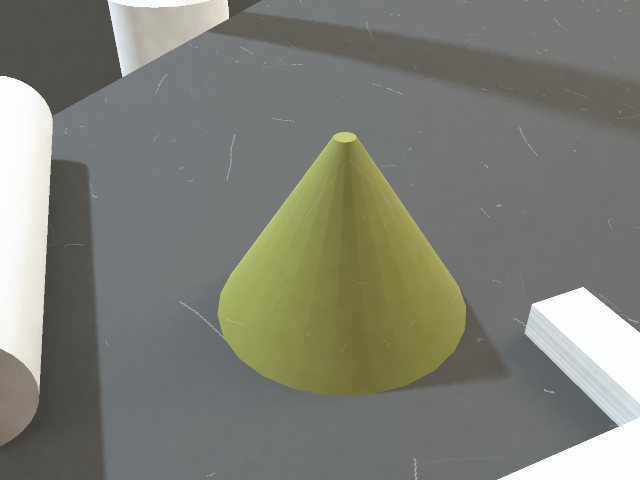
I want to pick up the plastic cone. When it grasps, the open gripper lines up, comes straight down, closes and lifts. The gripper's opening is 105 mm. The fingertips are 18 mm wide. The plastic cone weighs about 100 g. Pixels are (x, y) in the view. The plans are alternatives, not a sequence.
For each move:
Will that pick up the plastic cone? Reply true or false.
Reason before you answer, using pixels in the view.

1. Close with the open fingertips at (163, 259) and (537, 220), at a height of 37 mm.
Way in: clear.
The fingers overlap it by 11 mm from their tips.
They meet a corner or a slope.
That's too steep for friction to hold.
Answer: false

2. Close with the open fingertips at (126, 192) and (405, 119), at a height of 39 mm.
Way in: clear.
Between the pads: nothing. They close 12 mm to the side of it.
Answer: false
